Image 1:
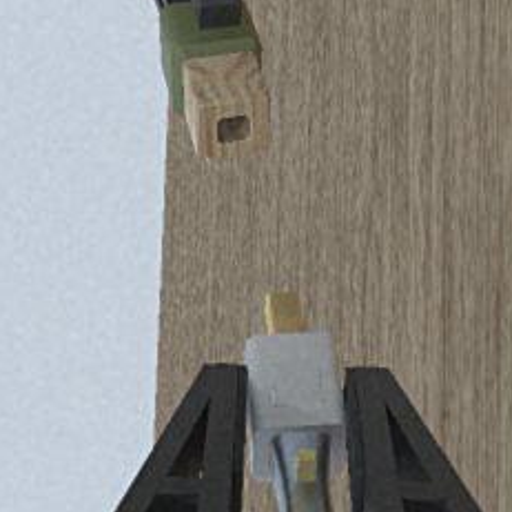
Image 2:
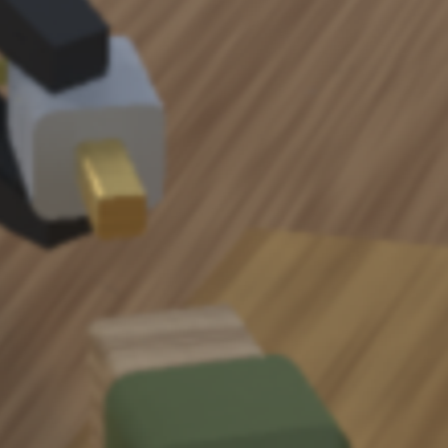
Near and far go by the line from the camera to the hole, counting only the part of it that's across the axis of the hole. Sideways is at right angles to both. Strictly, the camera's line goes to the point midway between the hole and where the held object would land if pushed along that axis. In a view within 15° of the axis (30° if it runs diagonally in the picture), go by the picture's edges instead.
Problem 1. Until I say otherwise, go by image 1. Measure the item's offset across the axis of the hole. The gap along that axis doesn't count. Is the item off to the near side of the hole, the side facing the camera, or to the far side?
far

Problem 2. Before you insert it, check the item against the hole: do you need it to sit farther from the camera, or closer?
Closer

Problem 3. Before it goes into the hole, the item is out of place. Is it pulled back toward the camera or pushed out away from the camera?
Pushed out

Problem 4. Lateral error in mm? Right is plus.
-1.0 mm

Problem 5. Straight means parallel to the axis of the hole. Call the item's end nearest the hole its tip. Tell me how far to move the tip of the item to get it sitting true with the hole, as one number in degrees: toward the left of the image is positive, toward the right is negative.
9°

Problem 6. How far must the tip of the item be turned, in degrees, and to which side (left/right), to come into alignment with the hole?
9 degrees, left
